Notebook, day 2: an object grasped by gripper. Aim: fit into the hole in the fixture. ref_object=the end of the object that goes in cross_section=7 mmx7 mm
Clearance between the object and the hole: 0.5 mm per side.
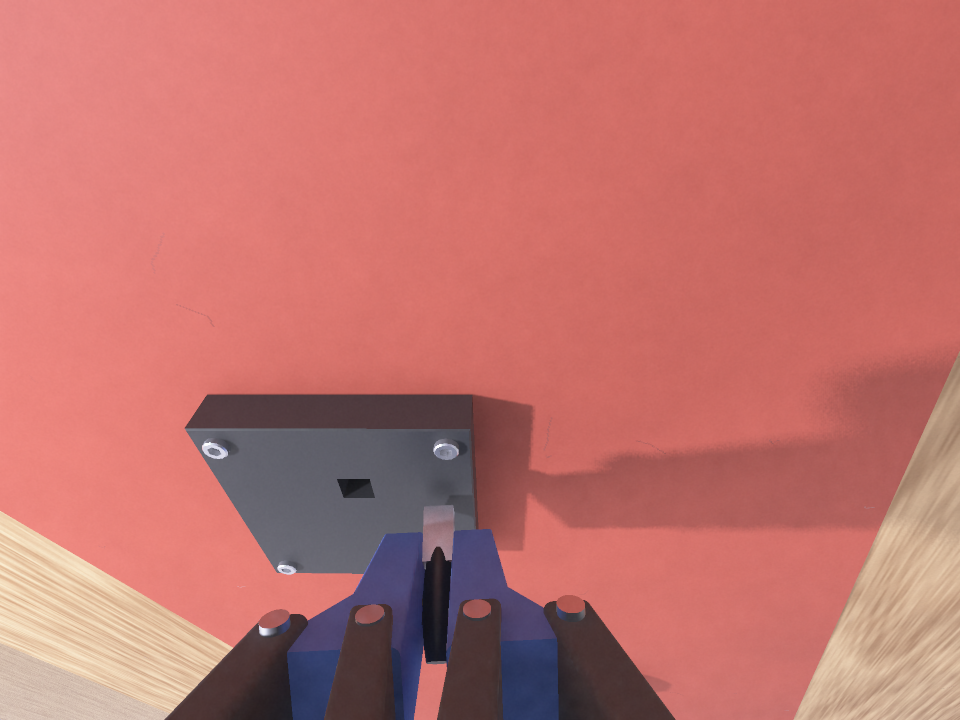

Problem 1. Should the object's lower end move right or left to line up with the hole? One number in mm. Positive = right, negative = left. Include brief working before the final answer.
Tip at (439, 510), hole at (356, 488)
Gap along the axis ≈ 3.2 mm
Pushed straight in, it lands at (440, 498)
Its miss has a component of 85.1 px right
Scale that way ≈ 4.07 px/mm
Offset = 85.1 / 4.07 = 20.9 mm
So: -20.9

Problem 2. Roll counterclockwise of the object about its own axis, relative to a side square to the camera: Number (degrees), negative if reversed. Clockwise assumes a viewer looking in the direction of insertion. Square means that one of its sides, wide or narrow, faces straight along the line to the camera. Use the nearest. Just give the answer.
+5

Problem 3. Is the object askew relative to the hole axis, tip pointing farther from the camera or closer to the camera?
Closer

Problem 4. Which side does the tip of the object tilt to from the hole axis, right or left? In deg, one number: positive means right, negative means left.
-6
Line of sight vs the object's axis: 71°
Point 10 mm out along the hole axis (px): (346, 526)
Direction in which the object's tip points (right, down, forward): [-0.04, -0.79, 0.61]
